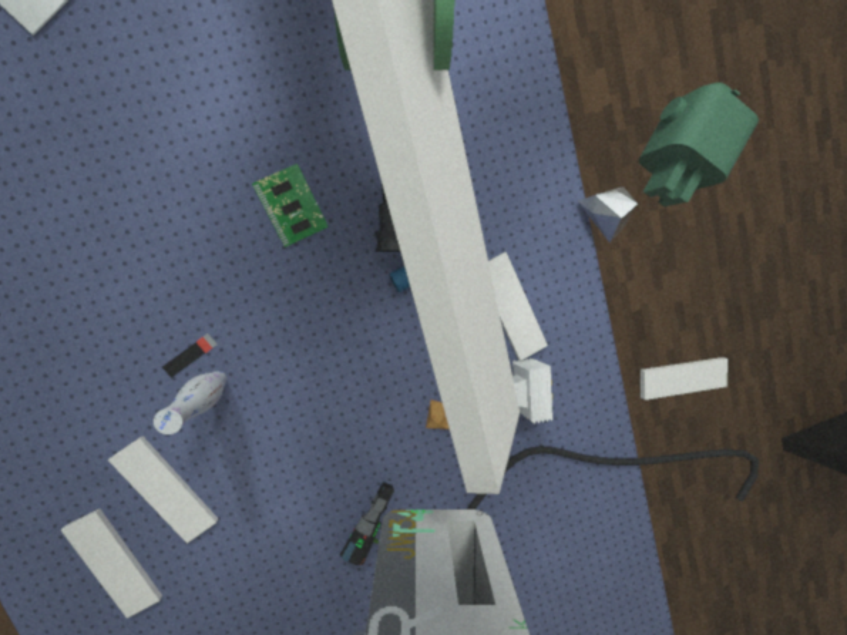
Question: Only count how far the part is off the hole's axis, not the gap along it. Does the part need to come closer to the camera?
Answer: Yes.
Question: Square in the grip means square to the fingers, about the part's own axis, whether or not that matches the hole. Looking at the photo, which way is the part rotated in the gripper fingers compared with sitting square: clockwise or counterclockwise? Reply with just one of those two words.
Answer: clockwise
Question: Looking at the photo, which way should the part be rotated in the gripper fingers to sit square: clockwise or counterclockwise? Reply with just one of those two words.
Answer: counterclockwise
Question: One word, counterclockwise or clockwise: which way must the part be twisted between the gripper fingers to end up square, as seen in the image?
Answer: counterclockwise
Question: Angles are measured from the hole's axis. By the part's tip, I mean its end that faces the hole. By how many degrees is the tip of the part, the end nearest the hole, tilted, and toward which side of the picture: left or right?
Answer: 12.9° to the right
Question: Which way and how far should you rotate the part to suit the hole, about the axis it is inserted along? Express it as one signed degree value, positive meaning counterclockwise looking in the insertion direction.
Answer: +22.3°
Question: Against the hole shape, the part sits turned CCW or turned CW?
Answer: CW
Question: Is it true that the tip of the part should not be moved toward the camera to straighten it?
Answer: No
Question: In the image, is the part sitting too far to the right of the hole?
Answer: Yes
